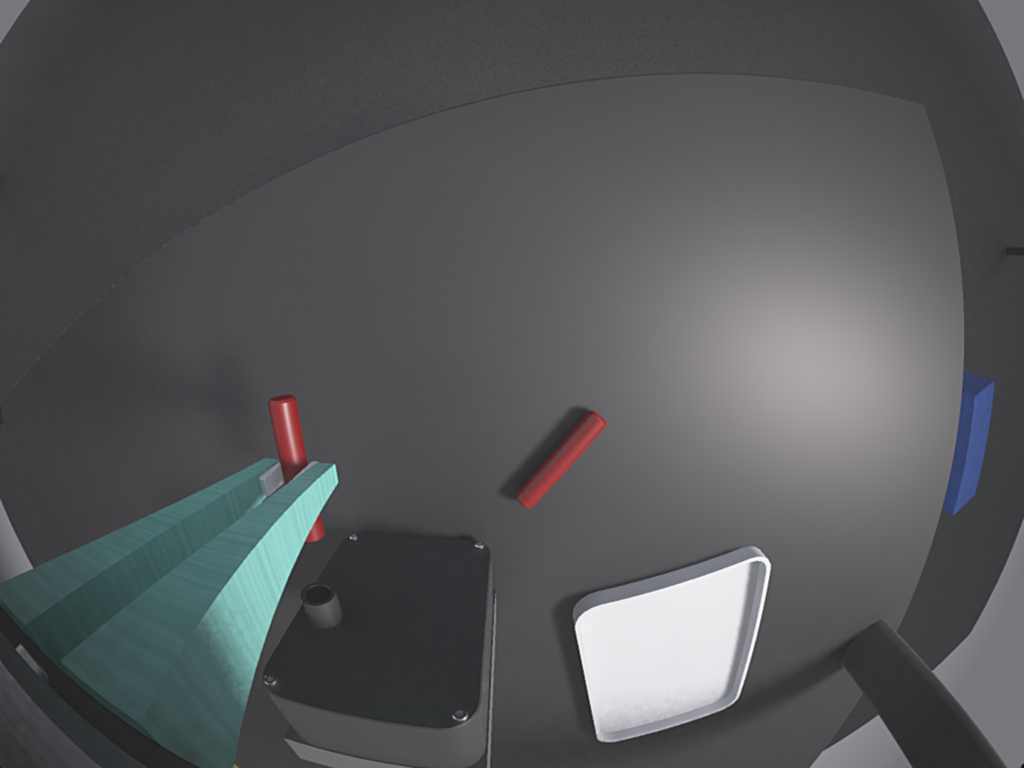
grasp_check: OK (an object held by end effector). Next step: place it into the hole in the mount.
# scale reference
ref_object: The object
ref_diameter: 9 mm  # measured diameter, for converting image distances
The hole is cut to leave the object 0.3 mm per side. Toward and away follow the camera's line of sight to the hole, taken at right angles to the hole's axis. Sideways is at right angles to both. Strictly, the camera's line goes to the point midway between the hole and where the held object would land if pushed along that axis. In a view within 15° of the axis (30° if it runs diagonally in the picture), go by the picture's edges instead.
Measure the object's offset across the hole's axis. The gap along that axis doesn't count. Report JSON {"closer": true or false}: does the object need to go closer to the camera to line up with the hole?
{"closer": true}
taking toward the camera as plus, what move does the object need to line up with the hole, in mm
+6.1 mm
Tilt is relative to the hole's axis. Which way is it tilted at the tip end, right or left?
right
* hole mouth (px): (317, 593)
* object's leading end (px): (312, 536)
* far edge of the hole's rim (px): (315, 585)
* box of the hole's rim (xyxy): [304, 584, 330, 602]
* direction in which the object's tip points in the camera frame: [0.03, 0.97, 0.22]
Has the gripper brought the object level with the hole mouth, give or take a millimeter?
no
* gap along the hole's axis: 20.1 mm
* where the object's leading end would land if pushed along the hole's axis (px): (325, 580)
